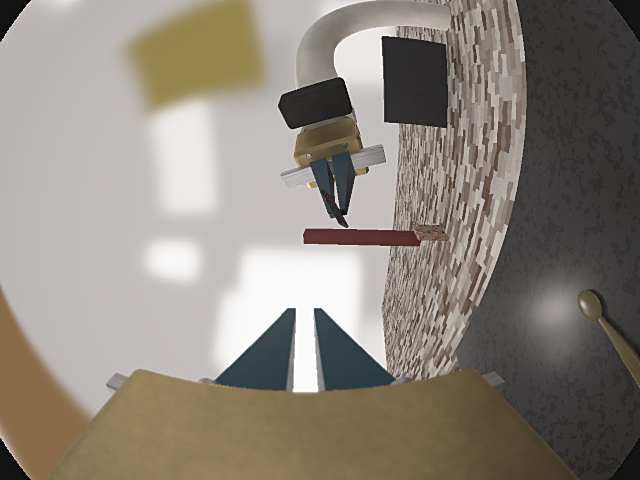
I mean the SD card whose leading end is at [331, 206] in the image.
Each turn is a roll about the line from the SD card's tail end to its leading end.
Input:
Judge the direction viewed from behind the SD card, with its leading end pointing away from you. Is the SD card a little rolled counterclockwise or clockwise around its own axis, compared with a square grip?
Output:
clockwise
